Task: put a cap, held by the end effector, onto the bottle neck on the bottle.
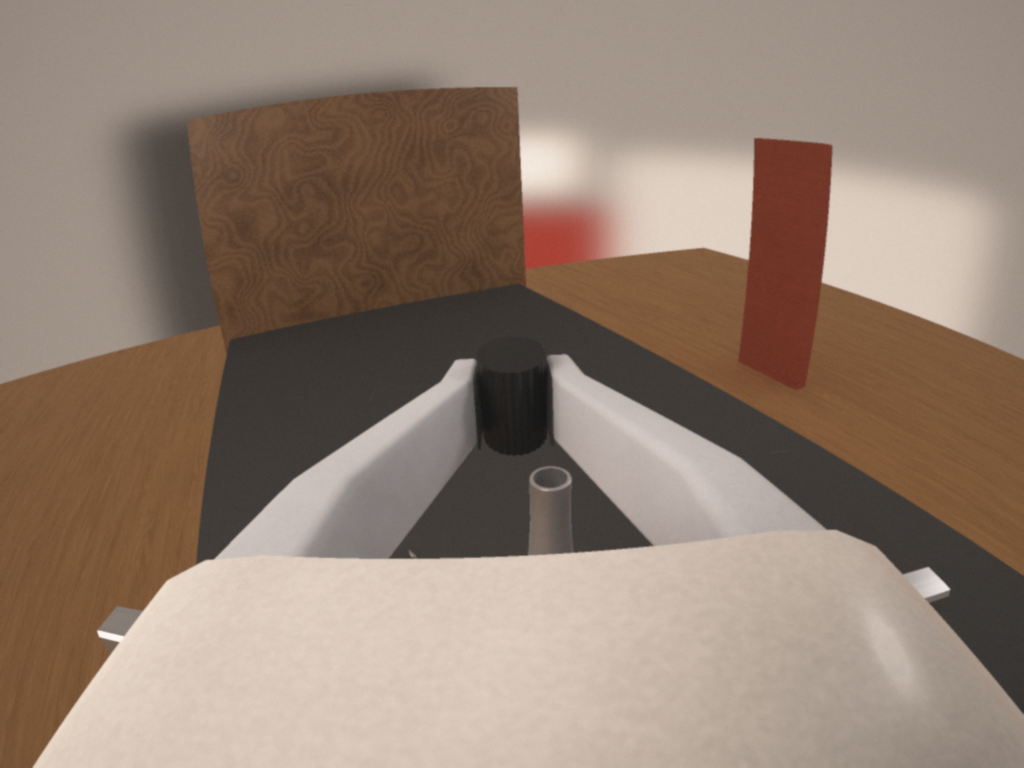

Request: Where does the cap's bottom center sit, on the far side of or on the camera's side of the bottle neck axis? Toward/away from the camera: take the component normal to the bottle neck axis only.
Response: Camera's side

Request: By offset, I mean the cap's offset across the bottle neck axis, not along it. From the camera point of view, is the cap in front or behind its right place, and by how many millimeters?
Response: In front, 2 mm

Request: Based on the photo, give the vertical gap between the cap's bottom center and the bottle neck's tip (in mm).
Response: 17 mm

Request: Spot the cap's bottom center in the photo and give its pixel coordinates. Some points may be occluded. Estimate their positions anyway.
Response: (515, 434)

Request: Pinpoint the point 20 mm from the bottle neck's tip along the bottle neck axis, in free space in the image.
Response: (549, 419)

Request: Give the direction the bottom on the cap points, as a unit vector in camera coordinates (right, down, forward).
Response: [0.04, 0.82, 0.57]

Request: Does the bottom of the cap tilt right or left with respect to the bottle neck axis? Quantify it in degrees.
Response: 0 deg

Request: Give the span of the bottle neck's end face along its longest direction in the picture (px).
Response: 42 px

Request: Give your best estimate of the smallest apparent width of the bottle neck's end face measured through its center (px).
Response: 24 px

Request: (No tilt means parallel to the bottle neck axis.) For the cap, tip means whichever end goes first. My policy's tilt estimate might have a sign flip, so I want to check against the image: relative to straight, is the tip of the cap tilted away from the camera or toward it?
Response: The tip is tilted away from the camera.

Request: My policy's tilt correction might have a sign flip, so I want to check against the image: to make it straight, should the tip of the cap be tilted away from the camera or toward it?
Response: The tip should be tilted toward the camera.

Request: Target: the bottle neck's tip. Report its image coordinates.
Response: (550, 477)

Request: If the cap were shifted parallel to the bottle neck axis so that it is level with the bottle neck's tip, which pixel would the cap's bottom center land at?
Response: (517, 483)

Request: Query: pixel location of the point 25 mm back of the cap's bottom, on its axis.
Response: (511, 357)

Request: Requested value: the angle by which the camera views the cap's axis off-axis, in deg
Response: 50 deg
